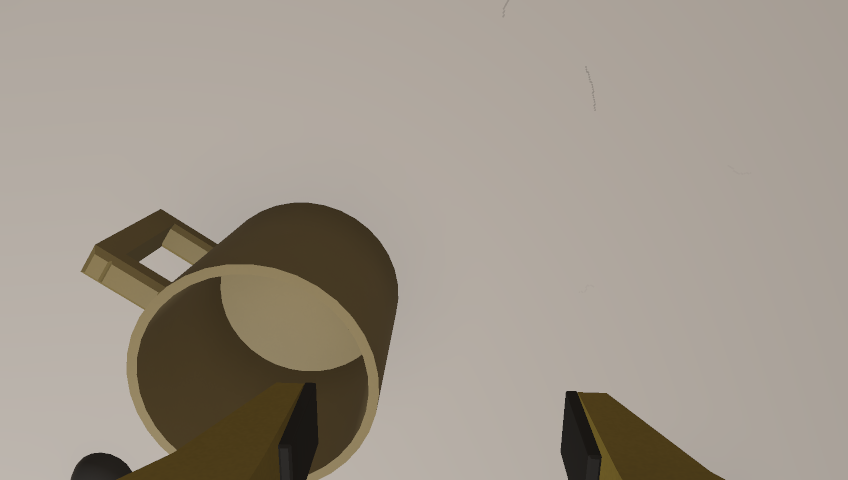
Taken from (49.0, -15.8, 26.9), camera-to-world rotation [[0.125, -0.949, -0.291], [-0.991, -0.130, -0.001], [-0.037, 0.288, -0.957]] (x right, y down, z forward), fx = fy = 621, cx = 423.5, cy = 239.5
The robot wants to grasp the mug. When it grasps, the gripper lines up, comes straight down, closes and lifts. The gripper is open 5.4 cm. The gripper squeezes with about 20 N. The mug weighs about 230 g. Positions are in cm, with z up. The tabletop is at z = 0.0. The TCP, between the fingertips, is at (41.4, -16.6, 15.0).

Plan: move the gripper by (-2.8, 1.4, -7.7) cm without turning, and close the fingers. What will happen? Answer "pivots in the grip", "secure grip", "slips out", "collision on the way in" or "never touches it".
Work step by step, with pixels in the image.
Open fingertips: (317, 355) and (469, 360)
Their height above the table: 7.2 cm
Way in: clear.
The fingers overlap it by 1.3 cm from their tips.
Width at the pads: 0.4 cm
Once gripped, the pads press on it about 5° from head-on.
Weight: about 230 g
Center of mass: (276, 315), 4.6 cm horizontally from the middle of where it's gripped
The pads can hold that.
Answer: secure grip
